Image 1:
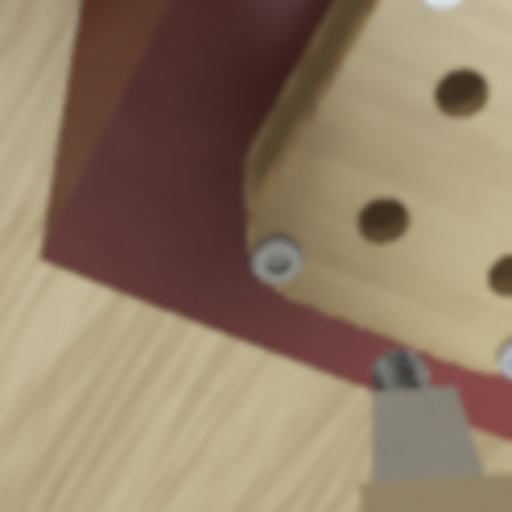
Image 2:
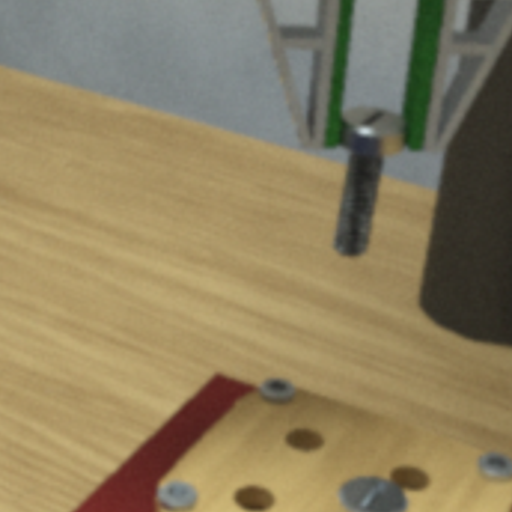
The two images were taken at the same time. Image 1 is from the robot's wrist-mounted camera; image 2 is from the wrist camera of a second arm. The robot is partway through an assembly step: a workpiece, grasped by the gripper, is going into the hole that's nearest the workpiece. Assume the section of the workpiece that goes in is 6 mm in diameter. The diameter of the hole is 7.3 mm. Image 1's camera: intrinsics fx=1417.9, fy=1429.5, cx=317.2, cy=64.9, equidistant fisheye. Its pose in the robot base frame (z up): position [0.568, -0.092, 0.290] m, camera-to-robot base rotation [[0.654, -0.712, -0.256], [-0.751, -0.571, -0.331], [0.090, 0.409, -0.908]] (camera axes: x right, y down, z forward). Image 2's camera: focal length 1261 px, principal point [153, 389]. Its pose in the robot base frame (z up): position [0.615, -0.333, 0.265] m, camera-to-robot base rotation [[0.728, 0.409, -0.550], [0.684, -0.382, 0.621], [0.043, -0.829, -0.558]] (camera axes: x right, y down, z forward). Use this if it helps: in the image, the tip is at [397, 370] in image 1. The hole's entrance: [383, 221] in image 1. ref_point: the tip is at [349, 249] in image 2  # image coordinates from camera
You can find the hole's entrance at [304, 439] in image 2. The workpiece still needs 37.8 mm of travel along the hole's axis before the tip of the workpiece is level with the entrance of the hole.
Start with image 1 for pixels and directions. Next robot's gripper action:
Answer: Move the workpiece 3 mm right and 4 mm to the far side. Then guide it straight in.
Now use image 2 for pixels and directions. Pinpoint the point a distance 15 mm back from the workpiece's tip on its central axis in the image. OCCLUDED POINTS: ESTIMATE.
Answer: [364, 167]
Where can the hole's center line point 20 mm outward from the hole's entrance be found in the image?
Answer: [317, 348]
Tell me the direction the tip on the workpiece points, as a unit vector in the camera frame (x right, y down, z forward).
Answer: [-0.08, 0.83, 0.56]
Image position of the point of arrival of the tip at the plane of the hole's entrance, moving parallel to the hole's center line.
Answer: [323, 430]
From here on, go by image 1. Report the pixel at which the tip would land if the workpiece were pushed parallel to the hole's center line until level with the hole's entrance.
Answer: [357, 198]
